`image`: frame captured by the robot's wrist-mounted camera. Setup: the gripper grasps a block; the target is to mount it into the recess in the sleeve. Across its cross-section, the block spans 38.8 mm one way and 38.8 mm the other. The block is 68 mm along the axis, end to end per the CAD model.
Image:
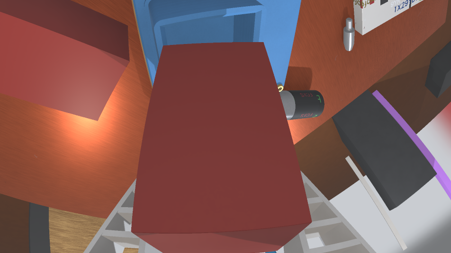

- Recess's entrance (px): (214, 59)
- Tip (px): (214, 80)
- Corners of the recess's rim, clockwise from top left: (165, 29), (257, 14), (251, 82), (177, 100)
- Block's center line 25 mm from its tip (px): (216, 125)
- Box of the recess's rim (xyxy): [165, 14, 257, 100]
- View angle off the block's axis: 41°
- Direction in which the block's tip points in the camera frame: [-0.08, -0.78, 0.61]
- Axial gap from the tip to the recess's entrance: 10 mm
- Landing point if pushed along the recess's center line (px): (207, 67)
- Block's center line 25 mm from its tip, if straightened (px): (235, 121)

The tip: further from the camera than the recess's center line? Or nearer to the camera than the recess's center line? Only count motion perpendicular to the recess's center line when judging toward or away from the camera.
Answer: Further

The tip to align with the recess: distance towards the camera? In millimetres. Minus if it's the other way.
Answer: 2

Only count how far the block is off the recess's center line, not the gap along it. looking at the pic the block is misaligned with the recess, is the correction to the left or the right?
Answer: to the right

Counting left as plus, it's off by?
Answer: 5 mm

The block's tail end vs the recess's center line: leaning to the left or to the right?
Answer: Left

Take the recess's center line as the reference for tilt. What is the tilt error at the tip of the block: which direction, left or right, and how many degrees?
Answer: Right, 16°

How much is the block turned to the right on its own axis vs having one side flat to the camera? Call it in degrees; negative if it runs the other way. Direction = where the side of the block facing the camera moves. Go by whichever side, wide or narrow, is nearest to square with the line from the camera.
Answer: 0

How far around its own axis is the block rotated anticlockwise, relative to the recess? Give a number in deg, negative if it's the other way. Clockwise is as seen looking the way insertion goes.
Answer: 0

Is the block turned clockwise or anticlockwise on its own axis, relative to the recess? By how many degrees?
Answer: 0°
